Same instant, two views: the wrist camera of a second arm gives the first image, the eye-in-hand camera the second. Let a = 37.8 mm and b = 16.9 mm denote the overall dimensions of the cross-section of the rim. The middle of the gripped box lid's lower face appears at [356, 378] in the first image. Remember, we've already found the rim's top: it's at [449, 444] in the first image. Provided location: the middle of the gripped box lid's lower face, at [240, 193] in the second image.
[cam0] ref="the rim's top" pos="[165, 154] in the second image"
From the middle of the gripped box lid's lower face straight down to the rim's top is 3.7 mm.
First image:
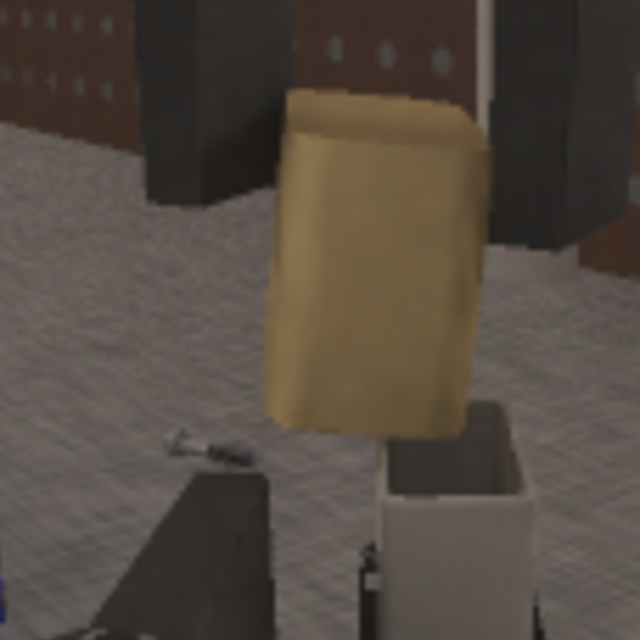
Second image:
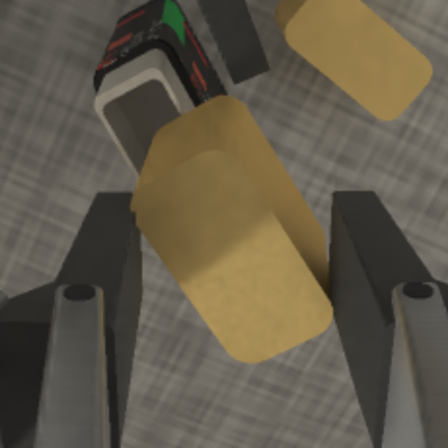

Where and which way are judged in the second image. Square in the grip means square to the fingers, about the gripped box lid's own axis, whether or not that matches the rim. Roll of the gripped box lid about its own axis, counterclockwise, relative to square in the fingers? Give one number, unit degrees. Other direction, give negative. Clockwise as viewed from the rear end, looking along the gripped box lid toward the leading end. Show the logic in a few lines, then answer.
Across its leading end, its midline runs from [196, 216] to [285, 168]
Square in the fingers, that would run from [188, 191] to [292, 194]
So it's rolled about 32° counterclockwise
So: 32

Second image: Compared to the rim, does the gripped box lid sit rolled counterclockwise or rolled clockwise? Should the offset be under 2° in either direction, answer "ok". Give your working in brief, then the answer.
Across its leading end, its midline runs from [196, 216] to [285, 168]
Matched to the rim, that would run from [194, 214] to [286, 171]
So it's rolled about 4° counterclockwise
So: Counterclockwise

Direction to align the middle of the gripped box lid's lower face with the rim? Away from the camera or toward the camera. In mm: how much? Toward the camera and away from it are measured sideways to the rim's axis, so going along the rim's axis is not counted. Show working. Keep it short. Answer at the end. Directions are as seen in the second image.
The second image: leading end at [240, 193], rim at [165, 154]
The first image: leading end at [356, 378], rim at [449, 444]
Let g be the gap along the axis, d the offset away from the second image's camera, and s the offset to the right in the second image
s ≈ 16.3 mm
In the second image it looks 7.1 mm out along the axis: 0.32 g + 0.94 d - 0.12 s = 7.1
In the first image it looks 8.2 mm out along the axis: 0.94 g + 0.31 d + 0.13 s = 8.2
Solving: g = 3.7 mm, d = 8.4 mm
So: Toward, 8.4 mm
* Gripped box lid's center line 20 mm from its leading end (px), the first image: [372, 222]
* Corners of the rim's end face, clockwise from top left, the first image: [376, 396], [508, 395], [539, 503], [378, 505]
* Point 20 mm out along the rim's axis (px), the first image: [451, 278]
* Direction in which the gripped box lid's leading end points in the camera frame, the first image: [-0.12, 0.95, 0.28]
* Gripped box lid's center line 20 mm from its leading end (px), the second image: [236, 232]
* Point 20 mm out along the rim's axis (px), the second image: [162, 186]
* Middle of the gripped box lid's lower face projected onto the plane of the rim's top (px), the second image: [239, 187]
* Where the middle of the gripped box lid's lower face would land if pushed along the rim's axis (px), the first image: [356, 406]

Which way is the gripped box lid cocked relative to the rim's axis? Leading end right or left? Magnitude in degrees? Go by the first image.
Left, 6°

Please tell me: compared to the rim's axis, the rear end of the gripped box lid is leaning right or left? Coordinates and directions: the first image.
Right
